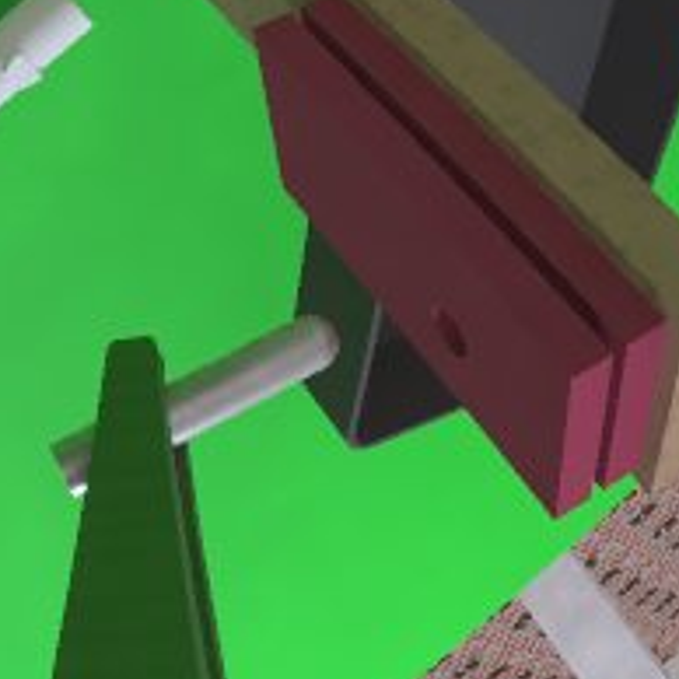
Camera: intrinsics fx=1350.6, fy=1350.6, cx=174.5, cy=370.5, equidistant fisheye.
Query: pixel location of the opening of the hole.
[449, 332]

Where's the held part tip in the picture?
[333, 330]

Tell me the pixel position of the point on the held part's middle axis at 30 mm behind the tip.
[69, 468]

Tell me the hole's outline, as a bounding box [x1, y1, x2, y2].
[432, 305, 466, 358]

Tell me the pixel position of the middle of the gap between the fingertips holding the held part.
[148, 380]

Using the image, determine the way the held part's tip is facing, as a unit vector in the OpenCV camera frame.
[0.88, -0.45, 0.14]

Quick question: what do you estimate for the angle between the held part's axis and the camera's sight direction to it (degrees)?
75.4°

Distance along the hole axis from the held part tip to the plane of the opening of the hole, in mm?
14 mm

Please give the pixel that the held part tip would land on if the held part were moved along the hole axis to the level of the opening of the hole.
[444, 268]

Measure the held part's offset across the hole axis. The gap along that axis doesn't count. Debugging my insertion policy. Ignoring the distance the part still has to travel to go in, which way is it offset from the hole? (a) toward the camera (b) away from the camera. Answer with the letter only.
a

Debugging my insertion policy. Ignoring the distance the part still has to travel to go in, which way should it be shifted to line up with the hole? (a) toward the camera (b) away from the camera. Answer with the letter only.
b
